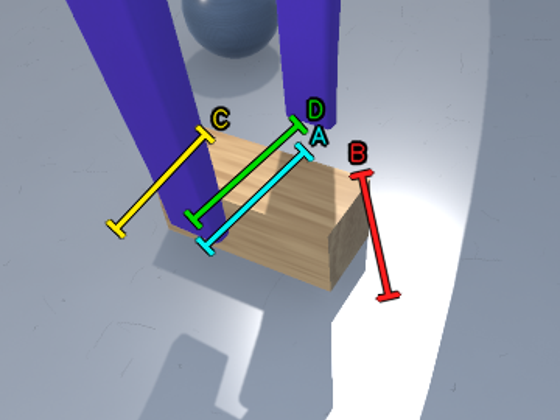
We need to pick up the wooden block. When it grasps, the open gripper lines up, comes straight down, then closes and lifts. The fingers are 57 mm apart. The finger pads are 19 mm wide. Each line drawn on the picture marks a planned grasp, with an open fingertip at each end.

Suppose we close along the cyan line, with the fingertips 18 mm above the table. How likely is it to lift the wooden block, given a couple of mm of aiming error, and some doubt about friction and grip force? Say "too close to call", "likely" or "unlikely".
likely
